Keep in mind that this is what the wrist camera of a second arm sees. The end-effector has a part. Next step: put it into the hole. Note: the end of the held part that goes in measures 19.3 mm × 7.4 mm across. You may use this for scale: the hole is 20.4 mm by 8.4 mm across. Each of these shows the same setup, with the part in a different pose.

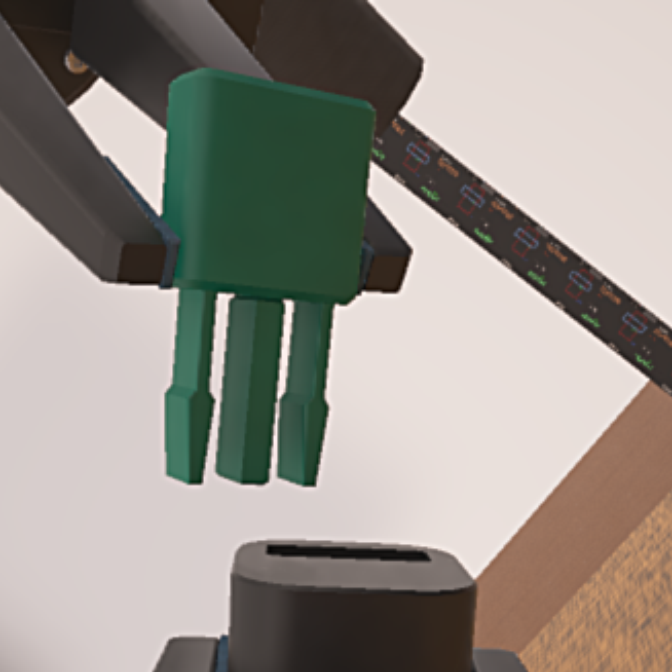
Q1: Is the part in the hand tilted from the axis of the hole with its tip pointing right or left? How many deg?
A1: Left, 3 deg
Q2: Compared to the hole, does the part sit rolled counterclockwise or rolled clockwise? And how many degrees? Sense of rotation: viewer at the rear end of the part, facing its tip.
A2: Counterclockwise, 29 deg
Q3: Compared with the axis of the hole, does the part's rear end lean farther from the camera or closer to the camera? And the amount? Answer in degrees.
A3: Closer, 1 deg
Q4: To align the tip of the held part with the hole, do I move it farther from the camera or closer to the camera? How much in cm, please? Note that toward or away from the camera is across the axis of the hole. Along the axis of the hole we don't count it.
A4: Farther, 0.07 cm
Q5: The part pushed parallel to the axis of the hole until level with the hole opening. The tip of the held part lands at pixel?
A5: (238, 549)
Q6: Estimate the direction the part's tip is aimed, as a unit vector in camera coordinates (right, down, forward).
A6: [-0.09, 0.97, 0.23]

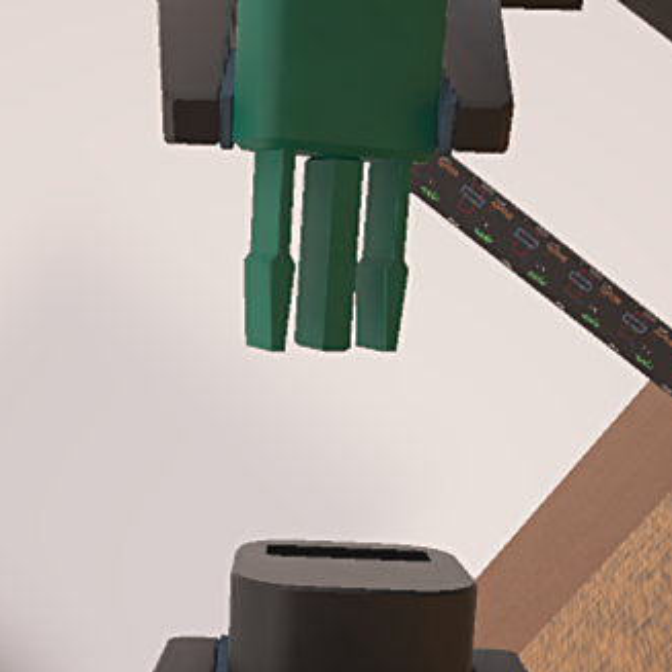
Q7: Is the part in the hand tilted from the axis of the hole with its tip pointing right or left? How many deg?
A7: Left, 1 deg
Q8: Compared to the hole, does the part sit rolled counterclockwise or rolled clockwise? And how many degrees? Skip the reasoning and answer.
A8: Counterclockwise, 27 deg
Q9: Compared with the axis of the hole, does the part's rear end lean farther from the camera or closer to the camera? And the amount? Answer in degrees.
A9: Closer, 5 deg
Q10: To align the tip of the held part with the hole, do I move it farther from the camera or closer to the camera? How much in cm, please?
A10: Closer, 0.20 cm
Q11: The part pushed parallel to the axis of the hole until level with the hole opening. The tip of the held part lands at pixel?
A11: (311, 548)
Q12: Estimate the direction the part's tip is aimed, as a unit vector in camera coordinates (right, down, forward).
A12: [-0.06, 0.95, 0.30]

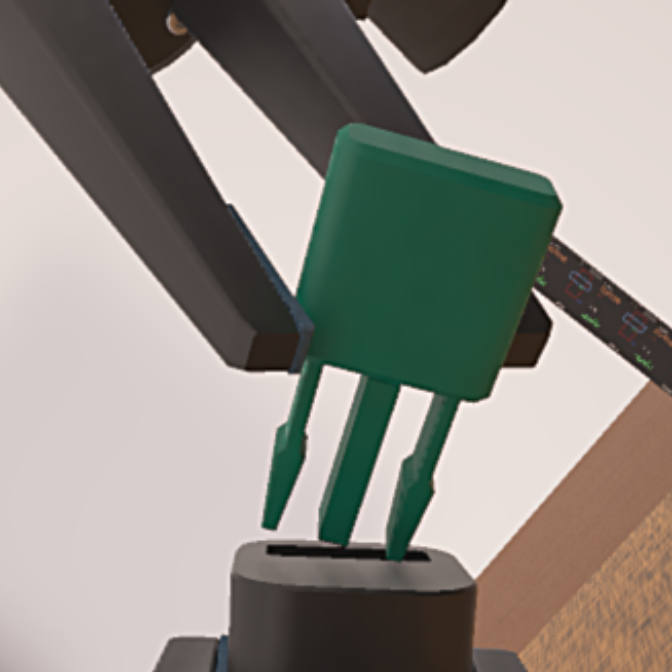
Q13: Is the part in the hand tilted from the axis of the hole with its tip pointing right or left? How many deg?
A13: Left, 13 deg
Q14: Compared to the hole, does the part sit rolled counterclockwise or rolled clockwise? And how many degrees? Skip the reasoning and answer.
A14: 0 deg
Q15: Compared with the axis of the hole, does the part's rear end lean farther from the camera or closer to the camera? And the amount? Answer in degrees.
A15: Closer, 22 deg
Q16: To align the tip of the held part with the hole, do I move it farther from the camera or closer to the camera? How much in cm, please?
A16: Farther, 0.30 cm
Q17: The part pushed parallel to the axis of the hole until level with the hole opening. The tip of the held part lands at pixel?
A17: (330, 556)
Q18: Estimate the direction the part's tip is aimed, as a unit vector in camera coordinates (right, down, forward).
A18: [-0.24, 0.80, 0.55]

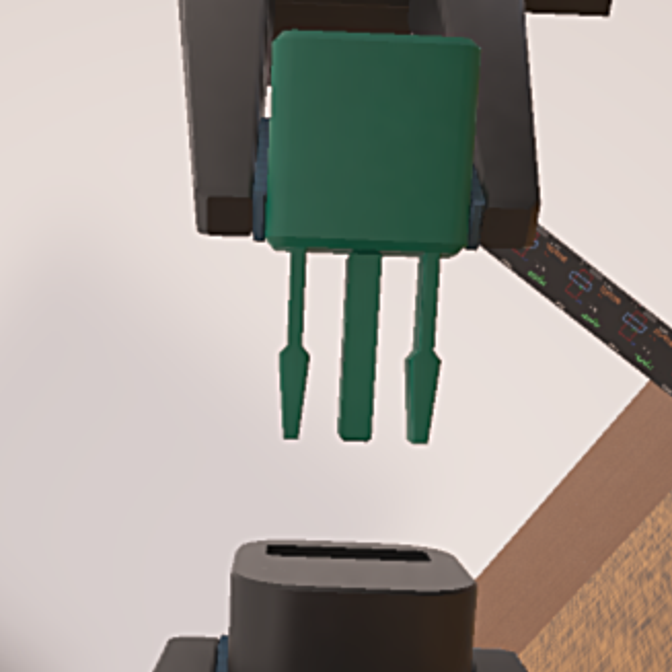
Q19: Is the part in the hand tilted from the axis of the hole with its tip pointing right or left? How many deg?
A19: 0 deg
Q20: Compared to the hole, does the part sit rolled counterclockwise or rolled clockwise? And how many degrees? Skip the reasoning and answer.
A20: 0 deg
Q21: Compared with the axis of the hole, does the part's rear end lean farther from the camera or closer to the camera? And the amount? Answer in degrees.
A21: 0 deg
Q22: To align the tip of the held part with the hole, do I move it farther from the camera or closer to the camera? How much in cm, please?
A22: 0.00 cm
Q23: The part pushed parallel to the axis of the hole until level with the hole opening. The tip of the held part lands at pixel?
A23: (347, 552)
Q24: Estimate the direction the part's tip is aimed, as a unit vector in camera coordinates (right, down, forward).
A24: [-0.04, 0.98, 0.21]

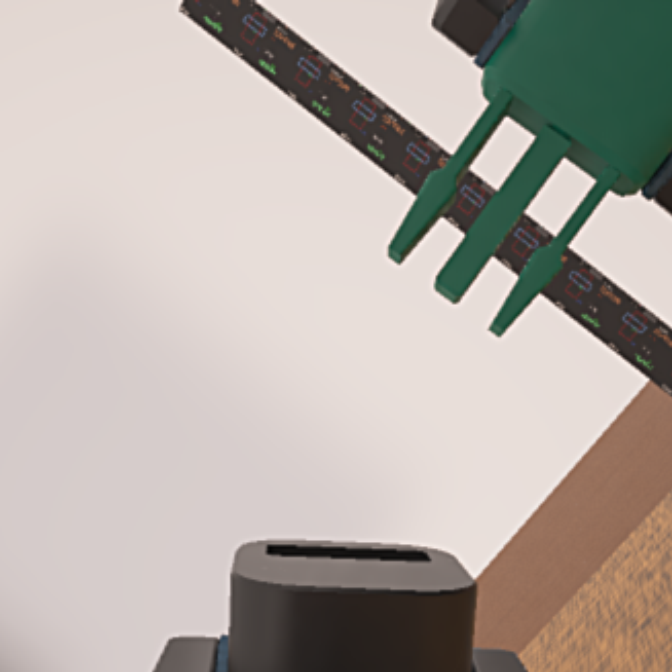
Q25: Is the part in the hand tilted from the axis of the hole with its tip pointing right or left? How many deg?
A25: Left, 33 deg
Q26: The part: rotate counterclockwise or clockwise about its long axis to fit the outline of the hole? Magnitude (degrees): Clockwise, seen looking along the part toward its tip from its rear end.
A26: Counterclockwise, 7 deg
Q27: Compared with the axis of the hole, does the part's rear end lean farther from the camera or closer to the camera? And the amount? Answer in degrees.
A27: Farther, 5 deg
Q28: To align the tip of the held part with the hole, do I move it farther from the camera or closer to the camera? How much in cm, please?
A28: Closer, 0.51 cm
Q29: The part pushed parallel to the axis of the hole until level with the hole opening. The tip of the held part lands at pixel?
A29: (426, 550)
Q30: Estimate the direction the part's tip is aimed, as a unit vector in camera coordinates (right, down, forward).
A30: [-0.58, 0.80, 0.15]

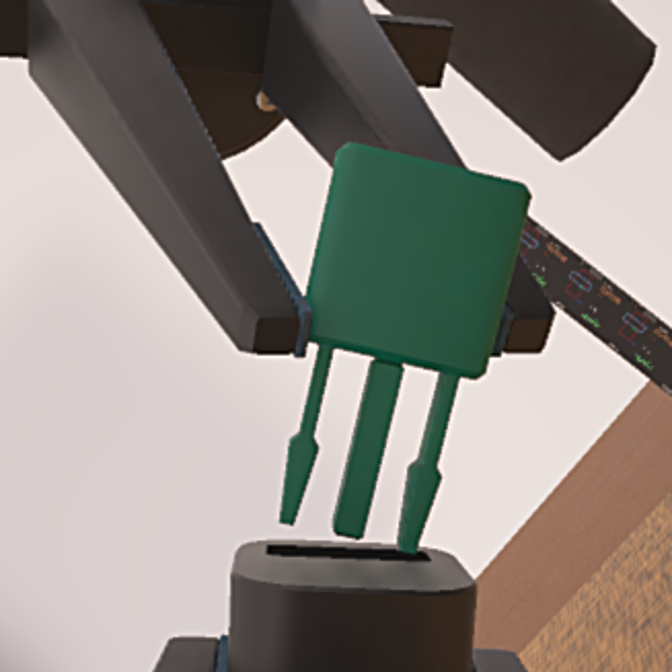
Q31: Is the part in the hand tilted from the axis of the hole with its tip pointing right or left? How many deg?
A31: Left, 10 deg
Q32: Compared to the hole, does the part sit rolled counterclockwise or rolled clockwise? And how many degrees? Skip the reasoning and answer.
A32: Clockwise, 1 deg
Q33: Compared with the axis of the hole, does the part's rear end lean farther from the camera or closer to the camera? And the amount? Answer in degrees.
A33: Farther, 1 deg
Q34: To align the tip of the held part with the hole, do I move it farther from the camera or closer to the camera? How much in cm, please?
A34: Closer, 0.22 cm
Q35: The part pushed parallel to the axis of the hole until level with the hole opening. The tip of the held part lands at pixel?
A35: (345, 549)
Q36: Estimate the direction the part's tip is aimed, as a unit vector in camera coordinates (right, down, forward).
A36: [-0.22, 0.95, 0.21]

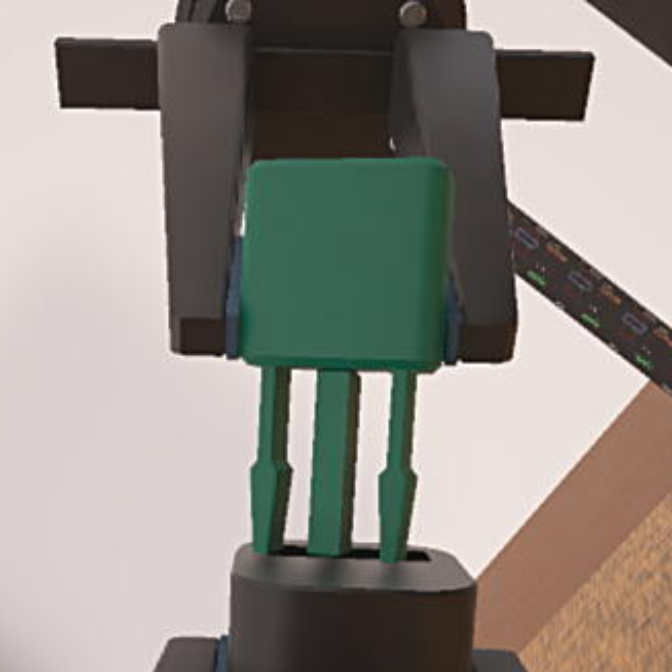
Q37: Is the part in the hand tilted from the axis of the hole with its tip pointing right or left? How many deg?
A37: 0 deg
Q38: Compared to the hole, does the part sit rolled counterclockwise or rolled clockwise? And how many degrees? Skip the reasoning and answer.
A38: Clockwise, 16 deg
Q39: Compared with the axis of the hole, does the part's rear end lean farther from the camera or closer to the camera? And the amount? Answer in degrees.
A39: Farther, 4 deg
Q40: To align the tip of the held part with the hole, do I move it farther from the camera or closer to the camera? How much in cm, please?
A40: Farther, 0.50 cm
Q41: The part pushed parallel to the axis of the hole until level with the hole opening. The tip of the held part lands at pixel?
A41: (329, 559)
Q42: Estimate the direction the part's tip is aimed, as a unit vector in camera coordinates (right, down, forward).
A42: [-0.05, 0.99, 0.14]

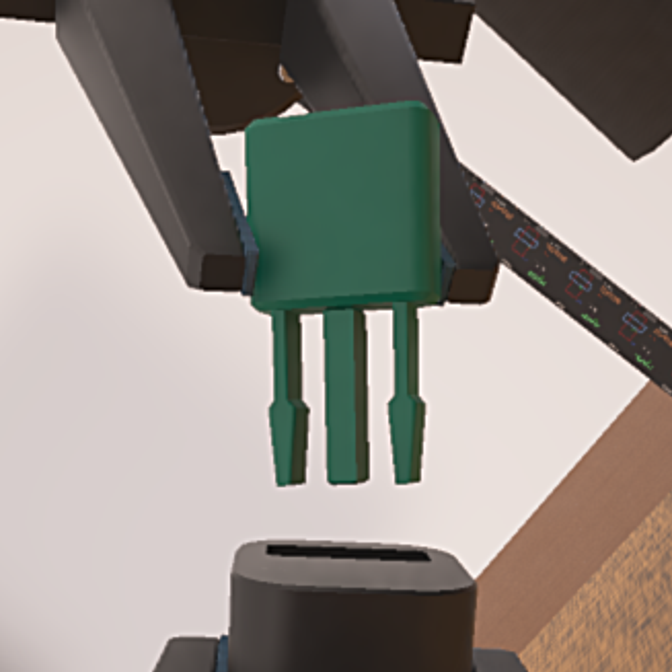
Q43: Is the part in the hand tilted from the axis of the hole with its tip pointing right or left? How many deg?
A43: Right, 4 deg
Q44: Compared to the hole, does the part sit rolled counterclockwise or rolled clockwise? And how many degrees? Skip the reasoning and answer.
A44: Clockwise, 18 deg
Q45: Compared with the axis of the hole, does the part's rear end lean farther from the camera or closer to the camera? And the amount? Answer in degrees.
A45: Farther, 4 deg
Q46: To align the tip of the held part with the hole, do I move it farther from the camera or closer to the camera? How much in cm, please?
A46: Closer, 0.60 cm
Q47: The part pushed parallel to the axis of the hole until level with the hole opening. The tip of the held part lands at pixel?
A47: (345, 544)
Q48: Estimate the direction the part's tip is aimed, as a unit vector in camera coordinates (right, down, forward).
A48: [0.03, 0.99, 0.13]
